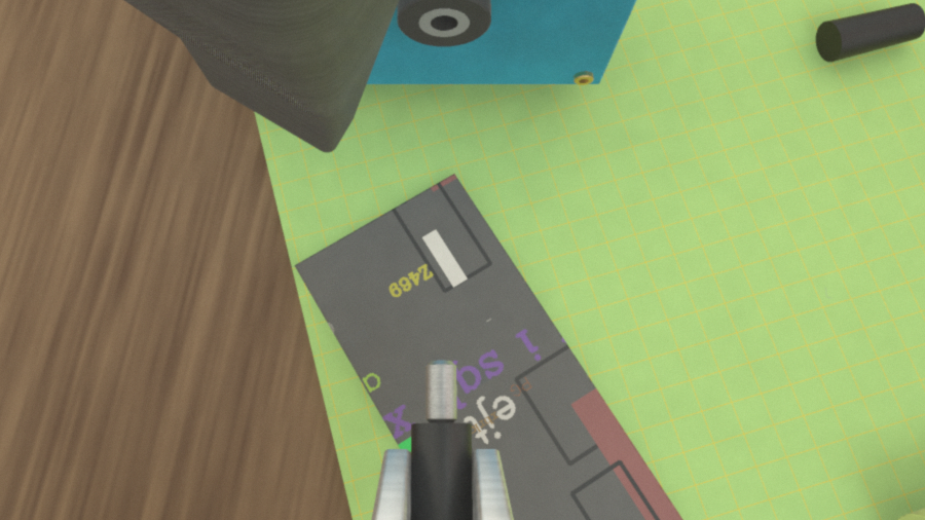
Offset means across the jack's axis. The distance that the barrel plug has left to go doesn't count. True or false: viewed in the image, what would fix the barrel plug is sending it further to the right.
True
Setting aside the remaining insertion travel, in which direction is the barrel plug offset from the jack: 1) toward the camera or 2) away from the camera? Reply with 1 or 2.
2
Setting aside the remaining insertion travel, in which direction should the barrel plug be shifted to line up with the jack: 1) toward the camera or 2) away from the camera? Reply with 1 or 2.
1
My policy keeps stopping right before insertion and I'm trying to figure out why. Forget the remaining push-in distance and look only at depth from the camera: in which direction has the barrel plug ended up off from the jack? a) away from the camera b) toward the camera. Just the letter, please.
a
